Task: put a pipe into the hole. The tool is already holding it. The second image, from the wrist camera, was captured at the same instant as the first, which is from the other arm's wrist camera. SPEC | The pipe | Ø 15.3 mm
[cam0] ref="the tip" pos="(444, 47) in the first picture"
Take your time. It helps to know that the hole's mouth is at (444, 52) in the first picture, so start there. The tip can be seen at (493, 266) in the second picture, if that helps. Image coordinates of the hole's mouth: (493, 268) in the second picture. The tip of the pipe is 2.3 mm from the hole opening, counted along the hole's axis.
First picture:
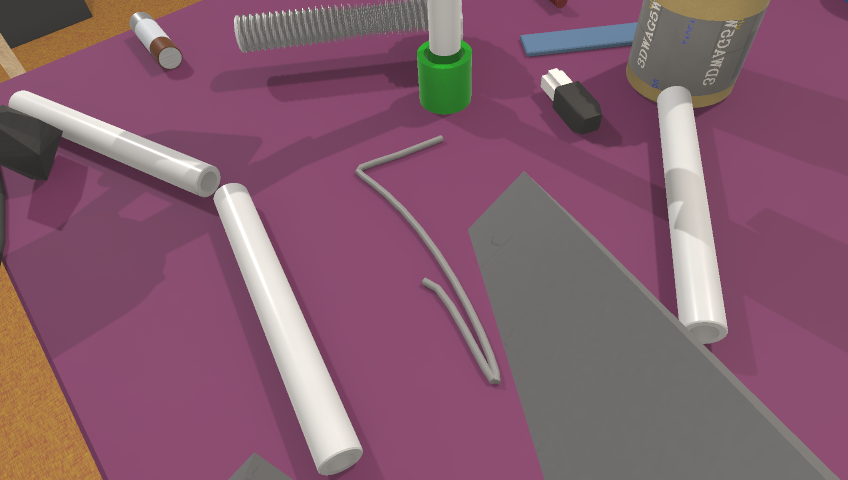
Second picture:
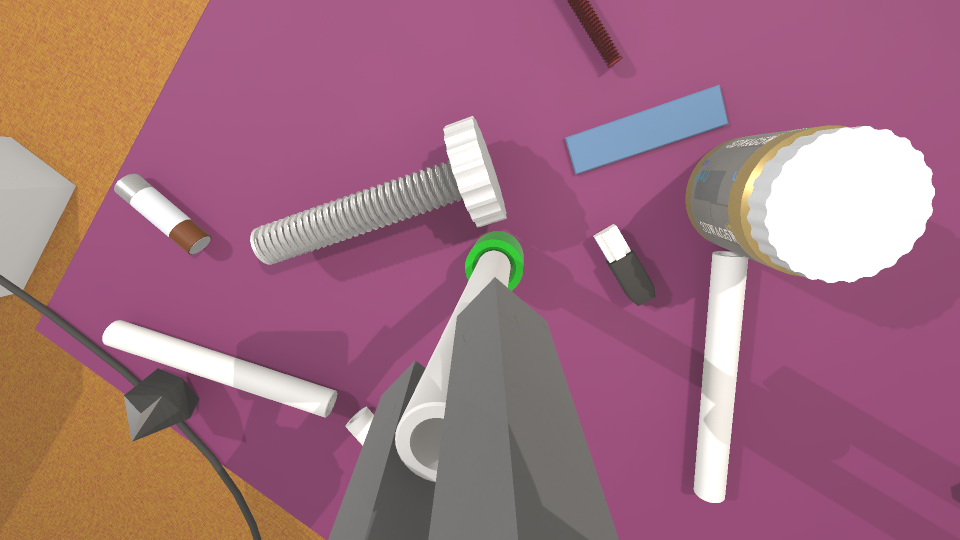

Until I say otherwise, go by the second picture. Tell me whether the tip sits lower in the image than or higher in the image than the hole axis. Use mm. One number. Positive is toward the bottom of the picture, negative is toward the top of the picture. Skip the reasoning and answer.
-1.2
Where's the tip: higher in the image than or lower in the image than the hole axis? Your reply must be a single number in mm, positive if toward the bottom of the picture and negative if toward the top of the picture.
-1.2
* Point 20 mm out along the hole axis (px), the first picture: (443, 14)
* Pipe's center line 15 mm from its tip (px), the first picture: (444, 18)
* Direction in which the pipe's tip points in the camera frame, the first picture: [0.06, 0.63, 0.78]
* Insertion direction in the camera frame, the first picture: [0.06, 0.63, 0.77]
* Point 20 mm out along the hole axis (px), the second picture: (490, 278)
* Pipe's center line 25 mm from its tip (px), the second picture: (489, 280)
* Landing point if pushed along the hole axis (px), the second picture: (494, 265)
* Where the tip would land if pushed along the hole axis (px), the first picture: (445, 51)
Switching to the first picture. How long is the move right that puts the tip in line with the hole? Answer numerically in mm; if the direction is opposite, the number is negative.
-0.4
